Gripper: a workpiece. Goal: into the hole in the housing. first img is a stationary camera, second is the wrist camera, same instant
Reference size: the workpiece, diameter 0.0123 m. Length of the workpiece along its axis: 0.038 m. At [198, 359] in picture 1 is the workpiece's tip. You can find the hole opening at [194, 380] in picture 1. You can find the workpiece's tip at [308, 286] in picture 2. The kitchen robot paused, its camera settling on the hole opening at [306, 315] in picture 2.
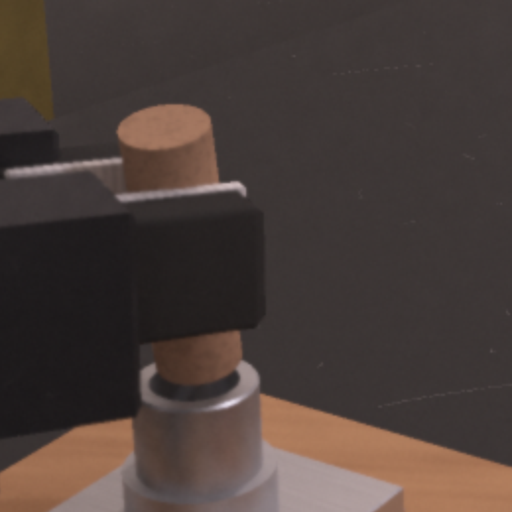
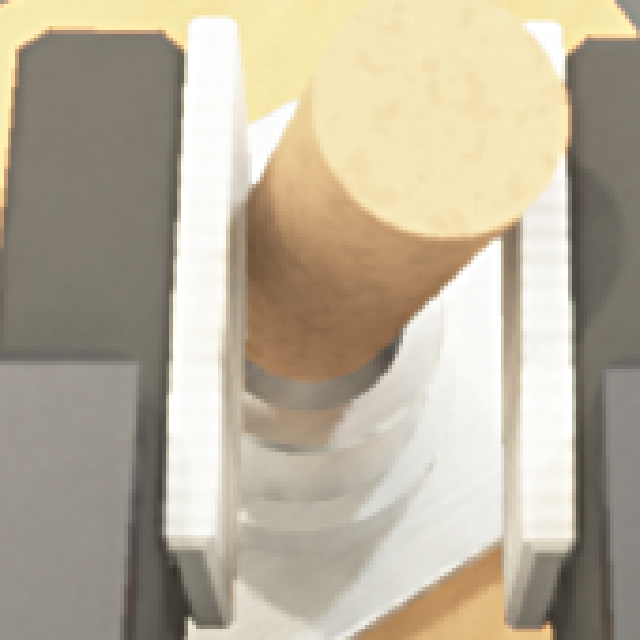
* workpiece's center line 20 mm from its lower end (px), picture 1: [181, 240]
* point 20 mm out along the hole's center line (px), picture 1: [186, 251]
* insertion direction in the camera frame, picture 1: [-0.01, 0.94, 0.35]
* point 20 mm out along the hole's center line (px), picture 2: [319, 202]
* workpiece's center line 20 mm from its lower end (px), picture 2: [368, 207]
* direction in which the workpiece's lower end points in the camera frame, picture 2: [-0.21, 0.26, 0.94]
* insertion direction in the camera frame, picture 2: [-0.08, 0.37, 0.92]
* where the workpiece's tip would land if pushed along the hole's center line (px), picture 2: [306, 302]
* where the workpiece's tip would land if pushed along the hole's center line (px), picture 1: [200, 379]
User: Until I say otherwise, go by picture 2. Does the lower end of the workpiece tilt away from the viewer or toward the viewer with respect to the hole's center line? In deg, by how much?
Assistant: 6 degrees away
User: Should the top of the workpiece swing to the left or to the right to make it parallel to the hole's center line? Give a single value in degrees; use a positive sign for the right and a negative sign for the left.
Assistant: -8
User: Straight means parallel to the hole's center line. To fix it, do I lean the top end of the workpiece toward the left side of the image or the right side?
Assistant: Left side
